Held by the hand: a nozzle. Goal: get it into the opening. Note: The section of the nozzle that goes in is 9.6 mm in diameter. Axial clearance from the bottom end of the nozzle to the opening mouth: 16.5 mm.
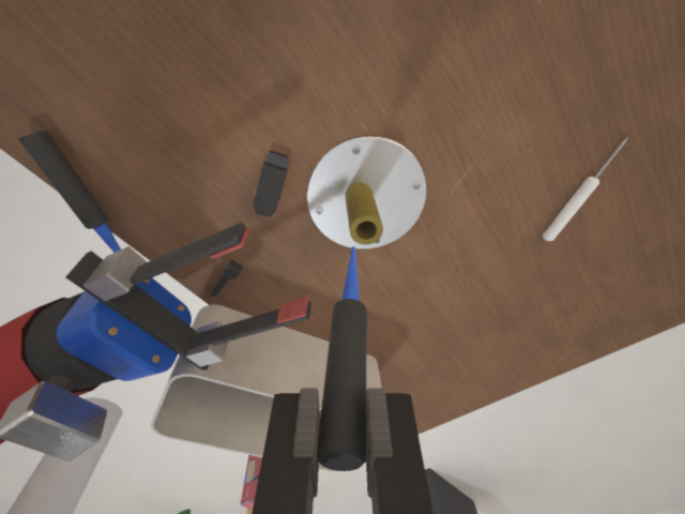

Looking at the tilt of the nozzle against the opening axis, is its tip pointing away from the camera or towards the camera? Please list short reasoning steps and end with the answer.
Tip at [353, 247]
50 mm back along its center line: [349, 309]
If it were straight, that would be at [361, 304]
The difference has a component of 3.6 px away from the camera
At about 1.58 px/mm, that's 3.6 / 1.58 = 2.3 mm
Its back end leans asin(2.3 / 50) = 3° that way, so its tip points towards the camera
Final answer: Towards

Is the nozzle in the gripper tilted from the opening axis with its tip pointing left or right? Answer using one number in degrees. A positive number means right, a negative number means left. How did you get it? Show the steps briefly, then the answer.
Tip at [353, 247]
50 mm back along its center line: [349, 309]
If it were straight, that would be at [361, 304]
The difference has a component of 12.7 px left
At about 2.11 px/mm, that's 12.7 / 2.11 = 6.0 mm
Its back end leans asin(6.0 / 50) = 7° that way, so its tip points right
Final answer: 7

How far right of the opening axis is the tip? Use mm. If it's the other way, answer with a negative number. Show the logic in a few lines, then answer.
Tip at [353, 247], opening at [366, 230]
Gap along the axis ≈ 16.5 mm
Pushed straight in, it lands at [351, 233]
Its miss has a component of 15.1 px left
Scale that way ≈ 1.59 px/mm
Offset = 15.1 / 1.59 = 9.5 mm
Final answer: -9.5
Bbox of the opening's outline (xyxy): [356, 221, 377, 239]
